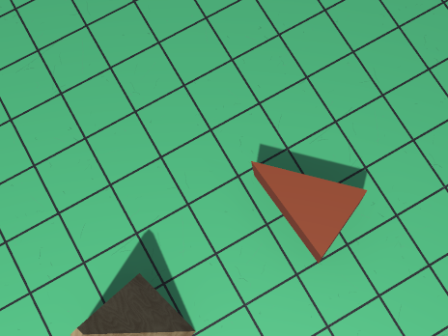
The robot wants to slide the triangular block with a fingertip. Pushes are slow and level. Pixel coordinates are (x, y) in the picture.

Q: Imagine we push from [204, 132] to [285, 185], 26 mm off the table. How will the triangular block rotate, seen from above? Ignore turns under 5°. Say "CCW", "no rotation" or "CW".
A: no rotation

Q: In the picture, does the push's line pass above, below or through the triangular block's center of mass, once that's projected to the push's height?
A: Through it

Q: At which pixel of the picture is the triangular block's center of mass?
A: [311, 208]
